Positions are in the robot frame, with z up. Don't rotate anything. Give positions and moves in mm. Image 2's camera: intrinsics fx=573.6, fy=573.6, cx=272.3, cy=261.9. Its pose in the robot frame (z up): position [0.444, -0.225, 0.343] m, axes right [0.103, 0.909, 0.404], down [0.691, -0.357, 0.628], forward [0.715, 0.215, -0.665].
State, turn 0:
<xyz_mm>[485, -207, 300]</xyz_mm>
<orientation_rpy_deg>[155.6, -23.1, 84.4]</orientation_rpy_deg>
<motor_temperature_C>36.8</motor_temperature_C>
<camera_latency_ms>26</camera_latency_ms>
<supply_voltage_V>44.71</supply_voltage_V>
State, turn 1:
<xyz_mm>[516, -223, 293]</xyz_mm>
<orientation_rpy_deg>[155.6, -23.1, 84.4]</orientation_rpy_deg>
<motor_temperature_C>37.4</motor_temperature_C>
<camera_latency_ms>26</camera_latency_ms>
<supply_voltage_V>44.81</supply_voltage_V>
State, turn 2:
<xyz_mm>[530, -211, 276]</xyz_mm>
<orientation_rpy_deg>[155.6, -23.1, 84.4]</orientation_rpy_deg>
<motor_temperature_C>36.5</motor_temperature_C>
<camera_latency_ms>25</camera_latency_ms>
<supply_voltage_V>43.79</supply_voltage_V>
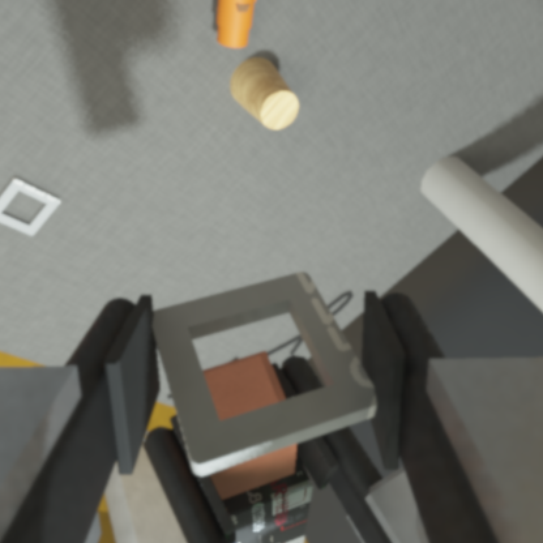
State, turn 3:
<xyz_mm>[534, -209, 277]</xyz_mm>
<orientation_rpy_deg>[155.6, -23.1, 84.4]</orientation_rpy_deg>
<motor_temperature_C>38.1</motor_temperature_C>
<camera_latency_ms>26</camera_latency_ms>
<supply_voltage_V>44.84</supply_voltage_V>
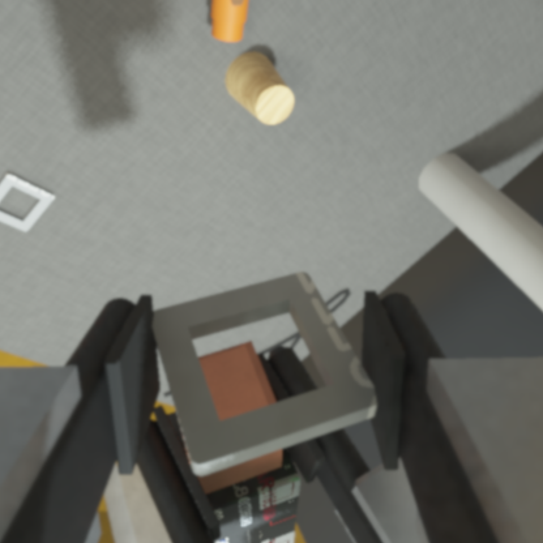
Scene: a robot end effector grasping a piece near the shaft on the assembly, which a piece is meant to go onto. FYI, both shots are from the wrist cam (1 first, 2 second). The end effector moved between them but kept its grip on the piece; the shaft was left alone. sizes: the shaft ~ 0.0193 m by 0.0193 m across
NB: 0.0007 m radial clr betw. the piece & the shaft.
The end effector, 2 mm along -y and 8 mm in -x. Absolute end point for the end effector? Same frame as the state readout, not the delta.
[526, -211, 277]
